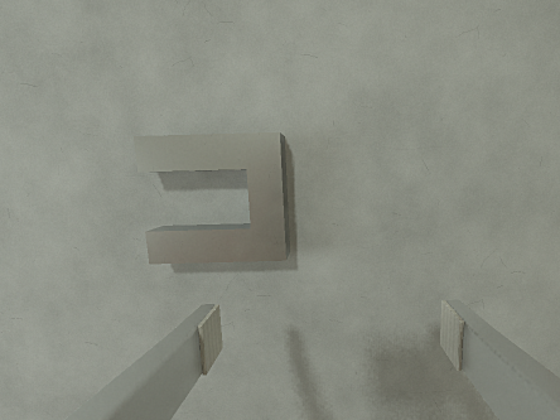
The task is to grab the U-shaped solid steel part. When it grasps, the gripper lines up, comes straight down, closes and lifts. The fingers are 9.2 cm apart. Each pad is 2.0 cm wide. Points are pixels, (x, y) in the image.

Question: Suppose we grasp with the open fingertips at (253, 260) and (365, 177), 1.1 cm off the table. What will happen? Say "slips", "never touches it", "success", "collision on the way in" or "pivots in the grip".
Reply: collision on the way in
